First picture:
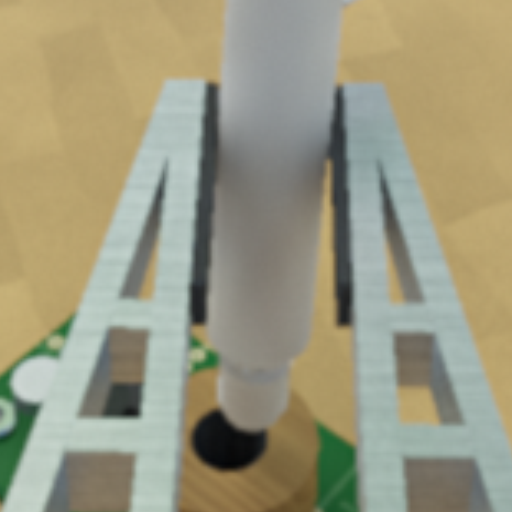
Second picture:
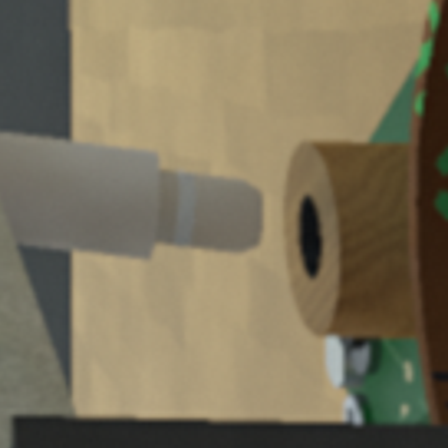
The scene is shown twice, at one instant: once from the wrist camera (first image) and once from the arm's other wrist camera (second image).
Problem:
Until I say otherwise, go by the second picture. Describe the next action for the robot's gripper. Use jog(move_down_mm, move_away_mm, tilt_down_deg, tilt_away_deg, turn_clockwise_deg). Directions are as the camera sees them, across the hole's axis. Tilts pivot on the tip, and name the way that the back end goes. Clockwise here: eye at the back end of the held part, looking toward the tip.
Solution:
jog(1.6, 2.0, 6, -4, 0)
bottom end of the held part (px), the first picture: x=251, y=410
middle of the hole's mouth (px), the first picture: x=229, y=438
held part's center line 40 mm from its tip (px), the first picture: x=278, y=76
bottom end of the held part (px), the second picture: x=258, y=218
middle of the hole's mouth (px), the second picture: x=309, y=236
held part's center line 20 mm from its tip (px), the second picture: x=58, y=193
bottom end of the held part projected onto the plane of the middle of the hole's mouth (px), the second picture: x=314, y=219
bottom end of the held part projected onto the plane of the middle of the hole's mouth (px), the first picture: x=251, y=447
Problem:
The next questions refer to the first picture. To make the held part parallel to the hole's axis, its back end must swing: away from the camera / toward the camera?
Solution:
toward
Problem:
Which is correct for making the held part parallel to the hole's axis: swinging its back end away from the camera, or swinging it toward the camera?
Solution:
toward
